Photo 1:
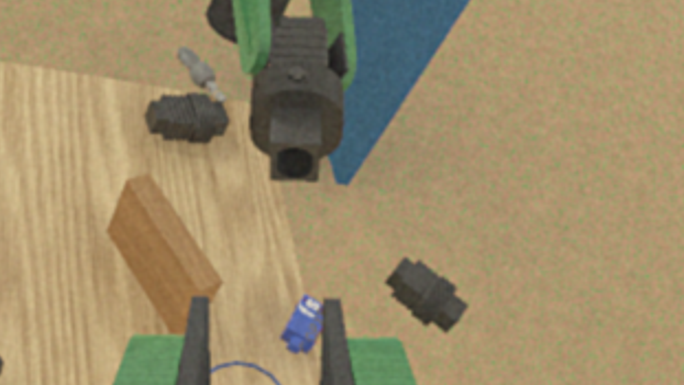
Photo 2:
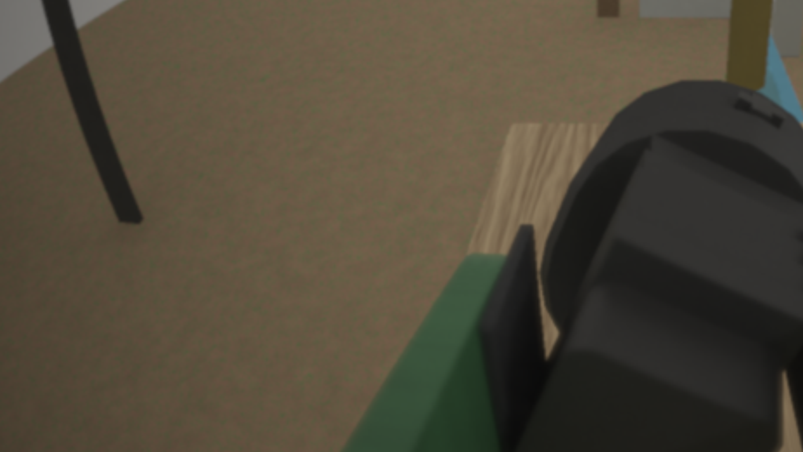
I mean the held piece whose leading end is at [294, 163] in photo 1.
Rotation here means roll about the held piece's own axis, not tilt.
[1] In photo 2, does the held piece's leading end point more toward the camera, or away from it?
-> Away

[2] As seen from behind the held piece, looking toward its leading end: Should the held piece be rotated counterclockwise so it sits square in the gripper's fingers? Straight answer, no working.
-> Yes

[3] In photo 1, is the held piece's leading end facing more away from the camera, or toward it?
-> Toward

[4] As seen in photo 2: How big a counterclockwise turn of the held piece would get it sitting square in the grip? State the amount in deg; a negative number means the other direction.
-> 23
